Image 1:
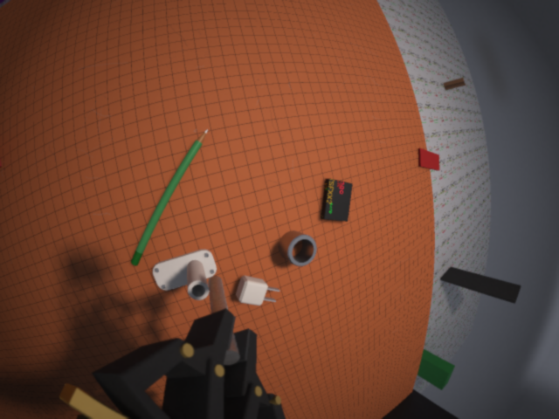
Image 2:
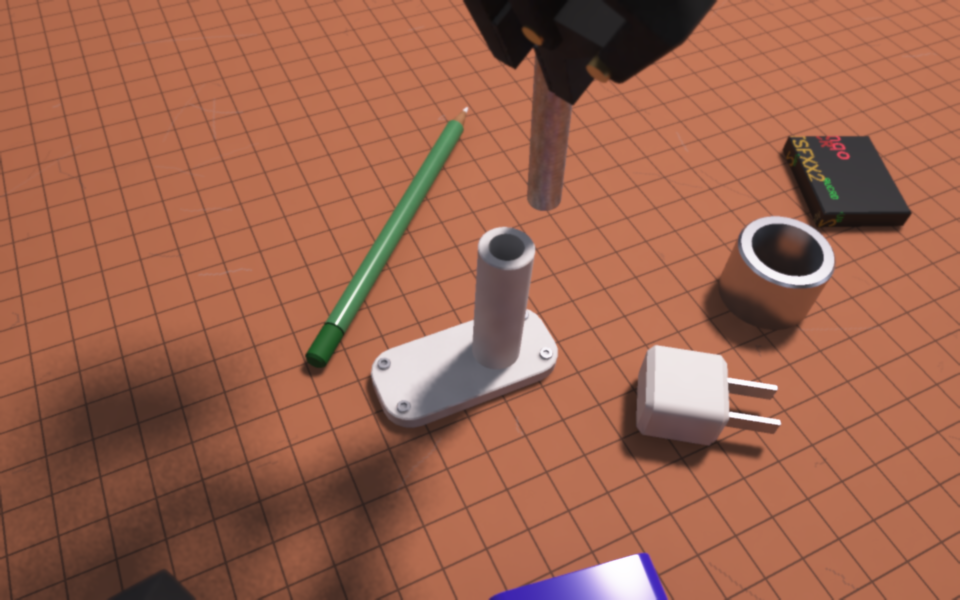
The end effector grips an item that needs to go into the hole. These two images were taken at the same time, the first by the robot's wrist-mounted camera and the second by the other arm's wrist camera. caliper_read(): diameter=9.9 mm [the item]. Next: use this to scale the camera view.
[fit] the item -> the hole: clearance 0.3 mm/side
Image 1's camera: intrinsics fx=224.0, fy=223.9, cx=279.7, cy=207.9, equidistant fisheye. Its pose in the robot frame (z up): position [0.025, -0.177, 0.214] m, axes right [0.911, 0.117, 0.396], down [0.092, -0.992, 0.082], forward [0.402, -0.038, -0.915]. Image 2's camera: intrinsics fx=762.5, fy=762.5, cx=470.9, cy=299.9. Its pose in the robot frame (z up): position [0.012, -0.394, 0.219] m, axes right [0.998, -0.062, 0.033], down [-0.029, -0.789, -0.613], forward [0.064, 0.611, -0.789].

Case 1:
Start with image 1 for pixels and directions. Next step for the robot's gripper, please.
Swing the item's rear end 4.9 deg to the right and 4.5 deg nearer to the camera, pivoting on its leading end. Move the item 13.6 mm to the left and 8.2 mm further from the camera. Then slide it straight in.
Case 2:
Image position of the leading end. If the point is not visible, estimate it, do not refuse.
[215, 281]
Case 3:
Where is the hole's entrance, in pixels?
[198, 290]
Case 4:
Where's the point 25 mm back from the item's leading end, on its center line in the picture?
[217, 300]
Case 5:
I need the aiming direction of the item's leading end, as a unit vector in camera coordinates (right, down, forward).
[-0.32, -0.17, 0.93]
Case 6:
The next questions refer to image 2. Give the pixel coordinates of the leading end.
[544, 197]
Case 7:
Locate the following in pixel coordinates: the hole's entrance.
[506, 247]
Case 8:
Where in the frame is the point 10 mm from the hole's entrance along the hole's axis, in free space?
[509, 222]
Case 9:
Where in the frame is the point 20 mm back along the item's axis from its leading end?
[548, 148]
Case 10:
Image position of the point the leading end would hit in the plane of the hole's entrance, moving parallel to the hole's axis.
[541, 217]
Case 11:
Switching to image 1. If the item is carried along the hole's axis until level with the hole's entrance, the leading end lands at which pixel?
[213, 277]
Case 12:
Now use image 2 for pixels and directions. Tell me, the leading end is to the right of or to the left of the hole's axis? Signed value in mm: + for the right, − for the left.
8.8
